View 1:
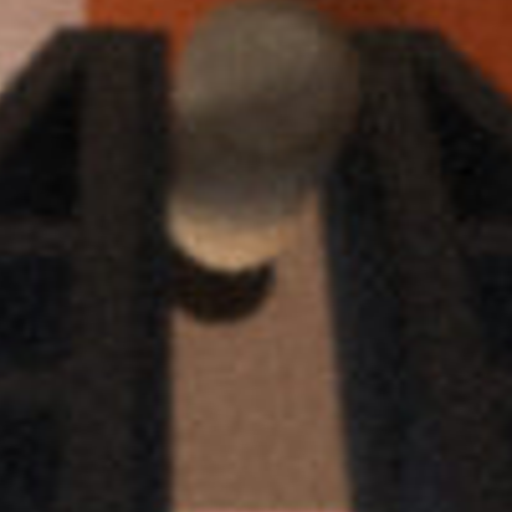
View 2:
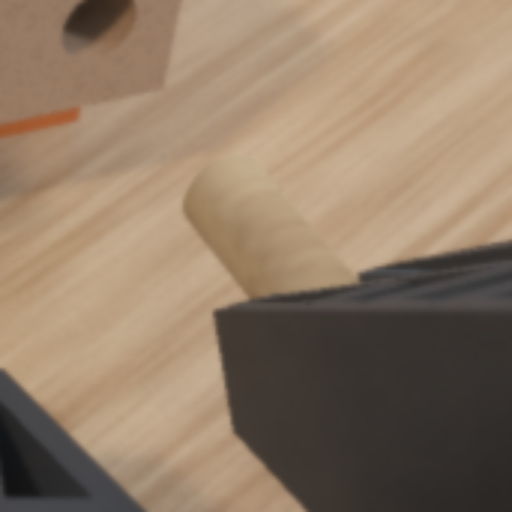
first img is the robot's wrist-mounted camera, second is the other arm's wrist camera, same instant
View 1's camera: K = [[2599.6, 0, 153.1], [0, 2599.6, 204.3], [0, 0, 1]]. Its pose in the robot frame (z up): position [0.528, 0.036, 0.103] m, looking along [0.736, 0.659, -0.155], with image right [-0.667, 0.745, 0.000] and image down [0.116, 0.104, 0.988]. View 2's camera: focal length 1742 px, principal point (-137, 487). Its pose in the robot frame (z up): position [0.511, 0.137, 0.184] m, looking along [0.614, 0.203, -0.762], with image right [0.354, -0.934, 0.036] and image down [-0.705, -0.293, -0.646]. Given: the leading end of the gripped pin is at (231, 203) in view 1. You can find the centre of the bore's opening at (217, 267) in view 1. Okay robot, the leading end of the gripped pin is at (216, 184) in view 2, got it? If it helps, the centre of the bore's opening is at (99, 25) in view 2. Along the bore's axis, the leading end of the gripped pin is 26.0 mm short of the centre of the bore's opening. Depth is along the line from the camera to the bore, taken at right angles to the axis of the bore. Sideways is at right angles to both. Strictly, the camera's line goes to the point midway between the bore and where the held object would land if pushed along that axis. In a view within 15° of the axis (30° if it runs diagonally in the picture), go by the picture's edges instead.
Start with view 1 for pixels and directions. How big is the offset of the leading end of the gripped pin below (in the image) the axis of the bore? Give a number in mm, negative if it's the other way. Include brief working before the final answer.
Leading end at (231, 203), bore at (217, 267)
Gap along the axis ≈ 26.0 mm
Pushed straight in, it lands at (220, 259)
Its miss has a component of 7.9 px up in the image
Scale that way ≈ 13.62 px/mm
Offset = 7.9 / 13.62 = 0.6 mm
=> -0.6
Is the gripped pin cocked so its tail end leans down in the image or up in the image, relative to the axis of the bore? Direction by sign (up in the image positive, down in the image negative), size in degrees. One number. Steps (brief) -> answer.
Leading end at (231, 203)
30 mm back along its center line: (251, 136)
If it were straight, that would be at (248, 113)
The difference has a component of 23.4 px down in the image
At about 19.1 px/mm, that's 23.4 / 19.1 = 1.2 mm
Its tail end leans asin(1.2 / 30) = 2° that way, so its leading end points up in the image
=> -2
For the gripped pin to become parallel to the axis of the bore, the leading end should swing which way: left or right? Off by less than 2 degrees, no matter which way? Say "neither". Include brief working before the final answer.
Leading end at (231, 203)
30 mm back along its center line: (251, 136)
If it were straight, that would be at (248, 113)
The difference has a component of 2.9 px right
At about 19.43 px/mm, that's 2.9 / 19.43 = 0.1 mm
Its tail end leans asin(0.1 / 30) = 0° that way
=> neither
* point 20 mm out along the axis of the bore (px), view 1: (225, 227)
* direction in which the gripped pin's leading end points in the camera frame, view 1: [-0.01, 0.11, 0.99]
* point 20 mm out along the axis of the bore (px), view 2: (189, 141)
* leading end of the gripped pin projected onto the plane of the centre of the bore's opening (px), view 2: (96, 30)
